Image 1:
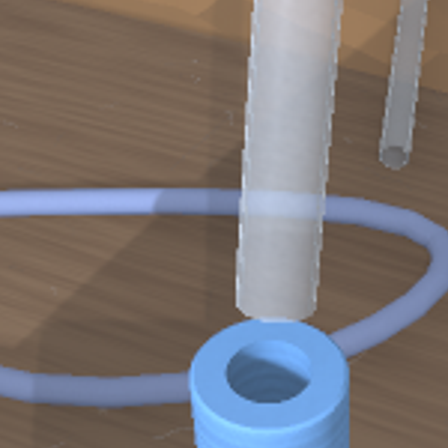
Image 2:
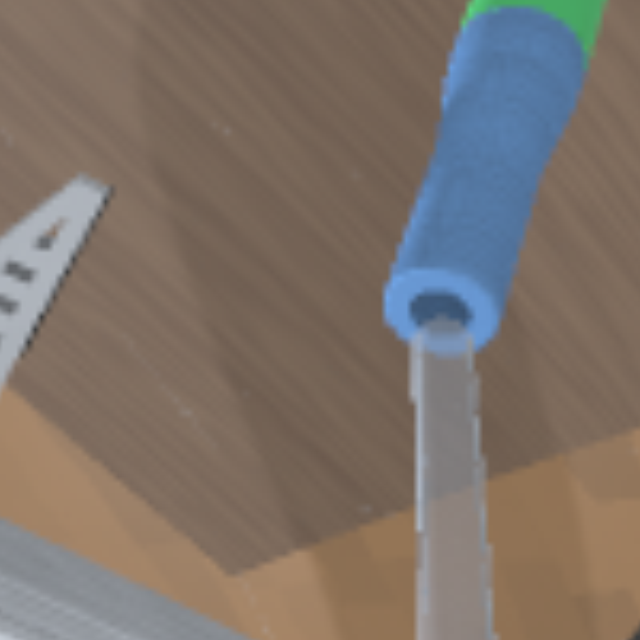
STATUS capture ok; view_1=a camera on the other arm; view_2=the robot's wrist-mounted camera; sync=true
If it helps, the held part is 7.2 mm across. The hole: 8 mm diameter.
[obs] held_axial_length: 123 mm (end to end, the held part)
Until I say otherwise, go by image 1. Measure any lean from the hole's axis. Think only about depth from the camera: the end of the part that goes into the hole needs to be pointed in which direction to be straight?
Away from the camera
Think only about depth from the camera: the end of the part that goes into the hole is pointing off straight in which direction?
Toward the camera
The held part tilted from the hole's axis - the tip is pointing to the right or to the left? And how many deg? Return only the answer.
6° left
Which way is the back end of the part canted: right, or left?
It's canted right.
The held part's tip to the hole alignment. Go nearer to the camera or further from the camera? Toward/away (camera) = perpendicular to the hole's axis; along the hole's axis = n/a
nearer
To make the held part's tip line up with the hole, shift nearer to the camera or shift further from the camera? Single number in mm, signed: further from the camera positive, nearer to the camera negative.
-1.9
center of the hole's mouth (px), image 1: (269, 371)
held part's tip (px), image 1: (275, 304)
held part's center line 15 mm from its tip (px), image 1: (286, 147)
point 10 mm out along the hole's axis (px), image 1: (265, 292)
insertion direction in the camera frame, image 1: [-0.02, 0.69, 0.73]
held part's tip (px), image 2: (442, 342)
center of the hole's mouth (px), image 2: (440, 313)
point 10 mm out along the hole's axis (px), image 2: (424, 366)
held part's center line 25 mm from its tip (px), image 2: (448, 454)
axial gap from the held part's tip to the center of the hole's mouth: 6.7 mm
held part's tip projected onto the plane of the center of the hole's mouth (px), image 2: (453, 307)
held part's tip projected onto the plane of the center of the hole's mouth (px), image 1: (277, 356)
